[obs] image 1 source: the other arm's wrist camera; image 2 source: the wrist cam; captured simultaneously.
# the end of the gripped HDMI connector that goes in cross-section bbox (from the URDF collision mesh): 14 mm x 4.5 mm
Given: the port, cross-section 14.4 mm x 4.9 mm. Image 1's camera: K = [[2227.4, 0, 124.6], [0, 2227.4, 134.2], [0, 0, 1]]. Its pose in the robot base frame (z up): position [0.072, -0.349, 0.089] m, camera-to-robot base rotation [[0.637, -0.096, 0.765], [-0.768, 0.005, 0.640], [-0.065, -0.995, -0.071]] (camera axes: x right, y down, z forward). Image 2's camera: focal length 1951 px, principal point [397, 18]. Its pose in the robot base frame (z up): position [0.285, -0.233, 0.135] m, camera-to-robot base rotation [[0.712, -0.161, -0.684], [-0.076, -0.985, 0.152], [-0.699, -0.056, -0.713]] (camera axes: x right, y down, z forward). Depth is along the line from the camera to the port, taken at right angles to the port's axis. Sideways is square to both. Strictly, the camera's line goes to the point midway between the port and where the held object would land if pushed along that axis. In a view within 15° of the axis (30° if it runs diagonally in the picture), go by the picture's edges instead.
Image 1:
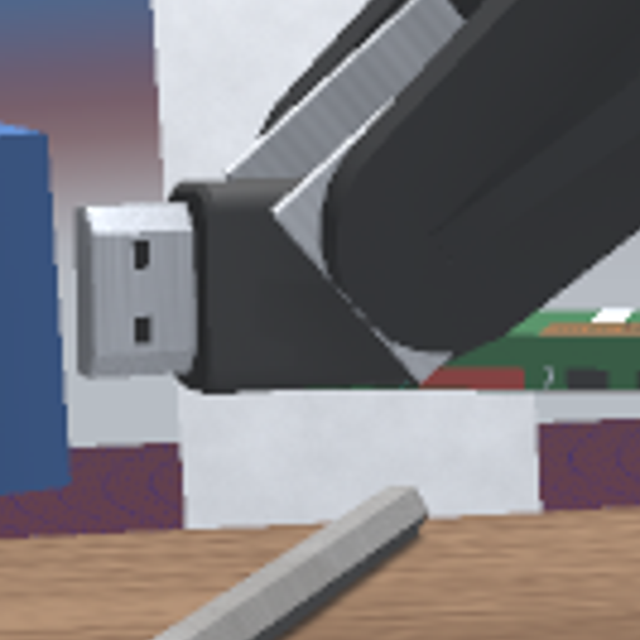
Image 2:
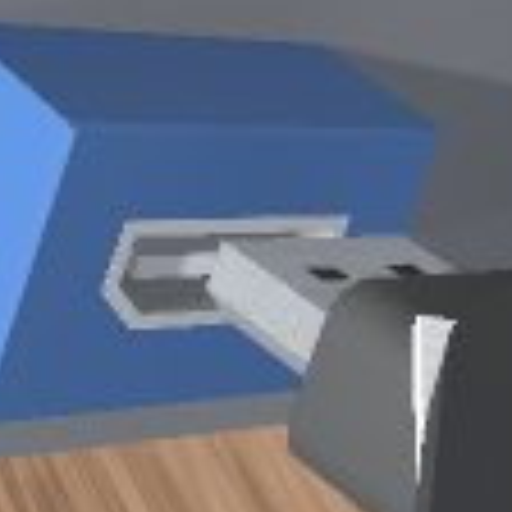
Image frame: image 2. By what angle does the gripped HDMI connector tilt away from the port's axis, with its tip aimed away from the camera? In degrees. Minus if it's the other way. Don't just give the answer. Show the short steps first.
If it were straight, the gripped HDMI connector would be seen about 52° from end-on
It's seen about 53° from end-on
Its rear end leans 53 - 52 = 1° further from the camera, so its tip points nearer to the camera
So: -1
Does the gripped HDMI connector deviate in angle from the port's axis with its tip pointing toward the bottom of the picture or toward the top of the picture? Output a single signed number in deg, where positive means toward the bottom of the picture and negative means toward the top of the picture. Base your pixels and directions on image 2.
4
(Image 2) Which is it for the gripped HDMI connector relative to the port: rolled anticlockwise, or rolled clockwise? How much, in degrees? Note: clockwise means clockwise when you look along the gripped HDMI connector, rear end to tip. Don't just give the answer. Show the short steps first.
Across its tip, its midline runs from [287, 311] to [314, 235]
Matched to the port, that would run from [288, 311] to [312, 235]
So it's rolled about 2° clockwise
So: 2 deg clockwise
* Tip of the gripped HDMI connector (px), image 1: [83, 293]
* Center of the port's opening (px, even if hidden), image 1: [33, 295]
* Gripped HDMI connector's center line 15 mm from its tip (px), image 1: [254, 283]
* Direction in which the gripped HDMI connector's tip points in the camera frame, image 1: [-0.95, 0.03, -0.32]
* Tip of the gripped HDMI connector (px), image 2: [300, 273]
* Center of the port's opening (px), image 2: [225, 271]
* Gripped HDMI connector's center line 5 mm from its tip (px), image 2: [363, 317]
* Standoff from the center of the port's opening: 4.8 mm
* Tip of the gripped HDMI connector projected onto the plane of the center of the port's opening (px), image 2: [248, 229]
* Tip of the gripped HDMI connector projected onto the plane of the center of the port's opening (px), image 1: [26, 299]
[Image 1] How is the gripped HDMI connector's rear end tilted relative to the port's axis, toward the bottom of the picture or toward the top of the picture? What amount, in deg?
3 deg down
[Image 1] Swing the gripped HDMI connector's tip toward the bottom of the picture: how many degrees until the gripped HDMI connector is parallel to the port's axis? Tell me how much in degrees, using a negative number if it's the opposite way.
3
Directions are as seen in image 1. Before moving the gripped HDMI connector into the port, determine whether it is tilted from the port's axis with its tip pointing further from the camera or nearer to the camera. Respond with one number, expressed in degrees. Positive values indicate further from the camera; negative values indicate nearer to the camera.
-3
